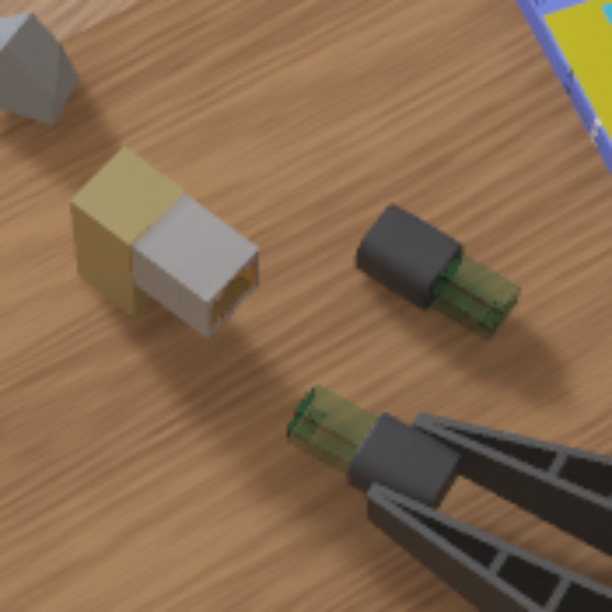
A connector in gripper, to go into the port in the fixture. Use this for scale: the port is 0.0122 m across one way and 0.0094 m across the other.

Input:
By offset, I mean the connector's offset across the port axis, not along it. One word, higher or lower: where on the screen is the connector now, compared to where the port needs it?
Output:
lower

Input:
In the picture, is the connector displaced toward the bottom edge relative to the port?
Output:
Yes

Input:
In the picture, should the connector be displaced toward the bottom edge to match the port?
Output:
No

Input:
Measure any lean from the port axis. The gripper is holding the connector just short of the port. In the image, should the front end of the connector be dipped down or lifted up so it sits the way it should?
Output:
up

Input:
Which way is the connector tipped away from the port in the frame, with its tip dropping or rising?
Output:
dropping

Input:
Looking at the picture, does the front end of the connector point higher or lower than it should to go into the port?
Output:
lower
